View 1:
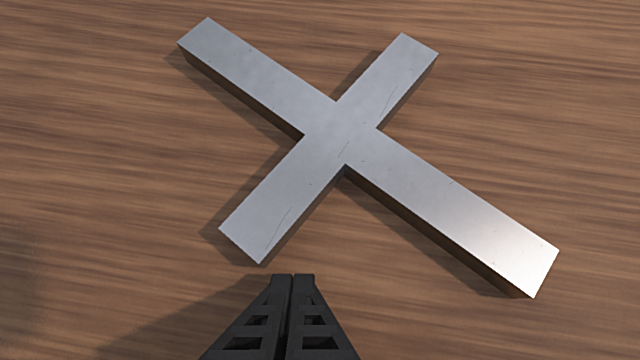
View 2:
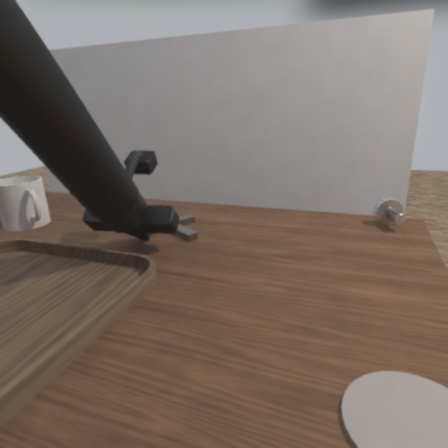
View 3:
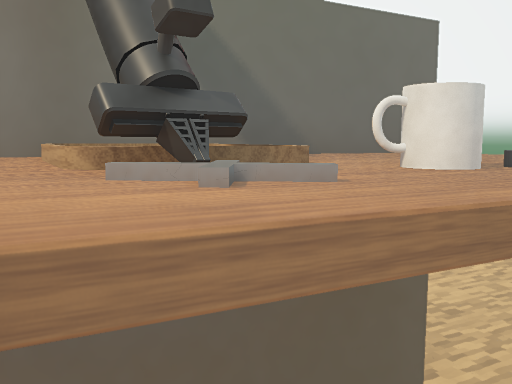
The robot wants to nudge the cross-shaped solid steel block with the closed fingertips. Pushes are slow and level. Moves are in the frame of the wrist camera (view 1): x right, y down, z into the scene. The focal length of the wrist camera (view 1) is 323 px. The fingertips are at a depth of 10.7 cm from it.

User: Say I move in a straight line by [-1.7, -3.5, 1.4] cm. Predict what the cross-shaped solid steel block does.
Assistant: It slides, and turns clockwise by about 20° (seen from above).
